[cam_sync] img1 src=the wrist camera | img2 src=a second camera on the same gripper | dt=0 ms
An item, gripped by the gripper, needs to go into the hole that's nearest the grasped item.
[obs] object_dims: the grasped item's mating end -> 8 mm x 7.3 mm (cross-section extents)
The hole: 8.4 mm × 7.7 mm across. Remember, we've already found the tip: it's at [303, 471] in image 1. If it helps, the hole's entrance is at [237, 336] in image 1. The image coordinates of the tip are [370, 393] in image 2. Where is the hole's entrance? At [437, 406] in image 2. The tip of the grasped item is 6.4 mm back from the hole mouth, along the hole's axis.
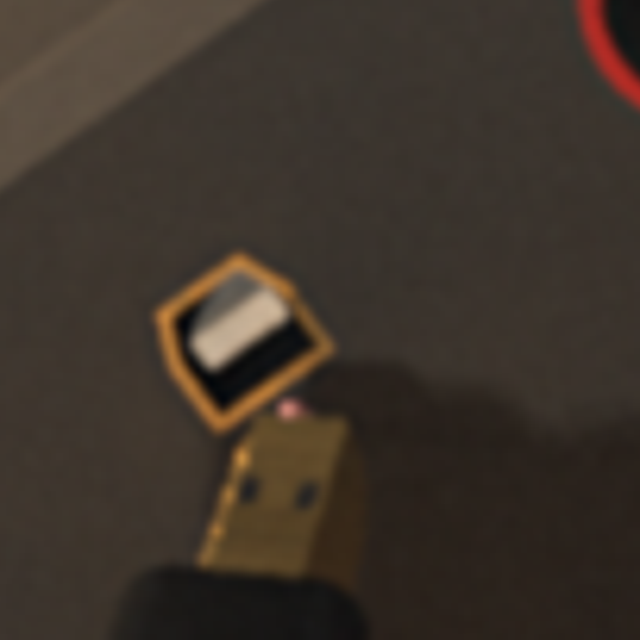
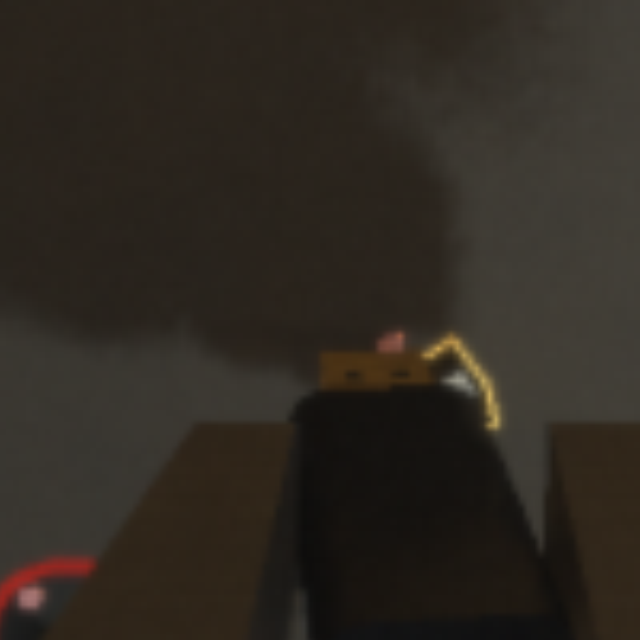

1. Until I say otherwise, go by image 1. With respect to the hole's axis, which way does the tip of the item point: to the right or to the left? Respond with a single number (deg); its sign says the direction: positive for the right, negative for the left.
6
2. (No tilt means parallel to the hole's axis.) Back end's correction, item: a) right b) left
a
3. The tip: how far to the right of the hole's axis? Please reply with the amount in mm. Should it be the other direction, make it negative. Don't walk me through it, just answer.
6.0
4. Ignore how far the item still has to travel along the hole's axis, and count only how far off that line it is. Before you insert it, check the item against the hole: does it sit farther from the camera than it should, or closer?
Farther
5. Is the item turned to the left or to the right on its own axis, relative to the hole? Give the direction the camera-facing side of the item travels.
Right
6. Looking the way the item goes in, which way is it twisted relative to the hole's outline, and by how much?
Clockwise, 36°
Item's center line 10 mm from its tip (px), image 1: [256, 623]
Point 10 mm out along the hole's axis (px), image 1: [204, 465]
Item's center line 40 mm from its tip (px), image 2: [431, 627]
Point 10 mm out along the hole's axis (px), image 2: [439, 452]
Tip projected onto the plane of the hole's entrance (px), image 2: [372, 366]
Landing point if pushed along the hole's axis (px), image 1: [318, 389]
